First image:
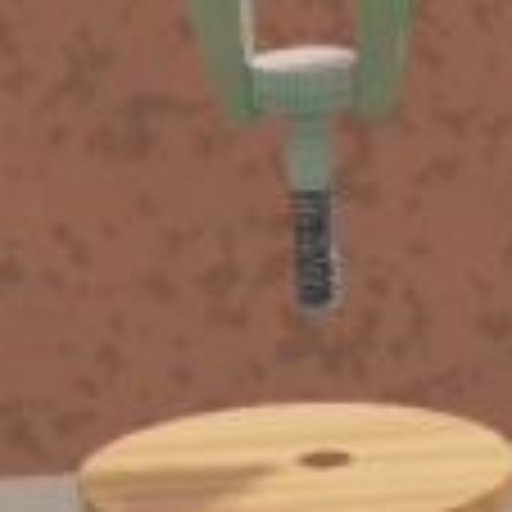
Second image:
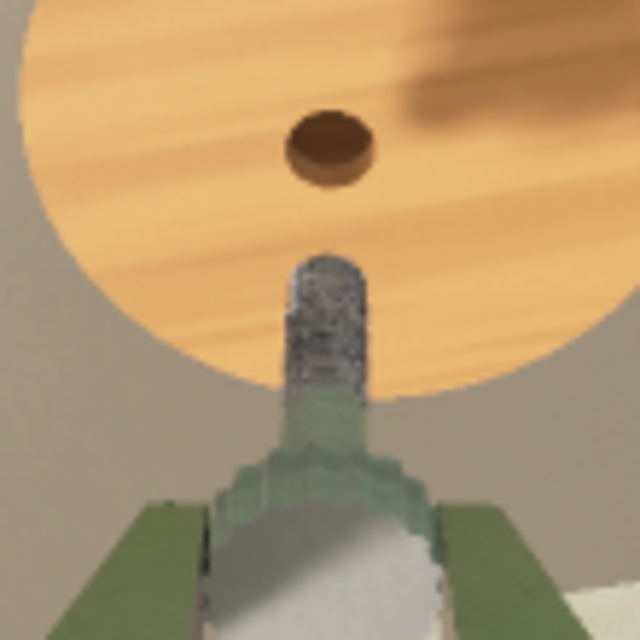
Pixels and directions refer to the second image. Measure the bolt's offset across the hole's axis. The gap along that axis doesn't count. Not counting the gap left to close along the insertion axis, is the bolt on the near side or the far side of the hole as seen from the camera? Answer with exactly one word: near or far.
near
